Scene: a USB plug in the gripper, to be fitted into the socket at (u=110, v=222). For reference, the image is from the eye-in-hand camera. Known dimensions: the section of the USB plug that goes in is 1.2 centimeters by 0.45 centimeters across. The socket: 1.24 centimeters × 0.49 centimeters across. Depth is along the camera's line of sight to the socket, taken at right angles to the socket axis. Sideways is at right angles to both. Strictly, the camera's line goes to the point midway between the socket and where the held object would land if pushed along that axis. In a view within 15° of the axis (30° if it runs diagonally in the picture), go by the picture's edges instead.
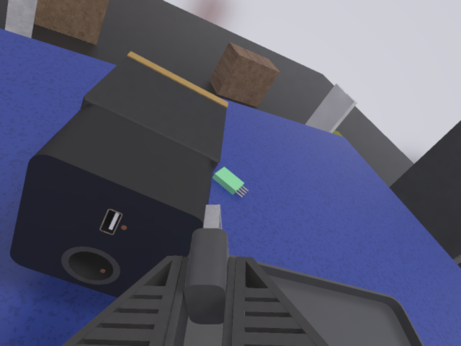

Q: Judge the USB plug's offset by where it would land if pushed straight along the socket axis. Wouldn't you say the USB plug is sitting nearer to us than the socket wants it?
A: Yes

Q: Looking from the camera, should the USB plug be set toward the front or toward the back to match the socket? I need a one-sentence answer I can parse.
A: It should be set toward the back.

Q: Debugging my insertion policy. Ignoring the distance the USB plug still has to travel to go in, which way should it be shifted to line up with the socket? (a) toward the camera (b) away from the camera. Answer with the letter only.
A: b

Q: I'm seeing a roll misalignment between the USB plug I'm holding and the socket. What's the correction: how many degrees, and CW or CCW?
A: 30° CW

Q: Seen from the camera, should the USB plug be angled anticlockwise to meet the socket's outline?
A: No

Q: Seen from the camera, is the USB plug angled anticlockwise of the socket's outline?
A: Yes

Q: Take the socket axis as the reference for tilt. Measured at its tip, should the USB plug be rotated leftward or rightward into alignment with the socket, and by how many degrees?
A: Rightward, 2°

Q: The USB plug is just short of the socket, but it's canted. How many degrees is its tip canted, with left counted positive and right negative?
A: +2°

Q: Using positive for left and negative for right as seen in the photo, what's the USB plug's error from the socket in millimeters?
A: -33 mm

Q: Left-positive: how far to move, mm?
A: 33 mm
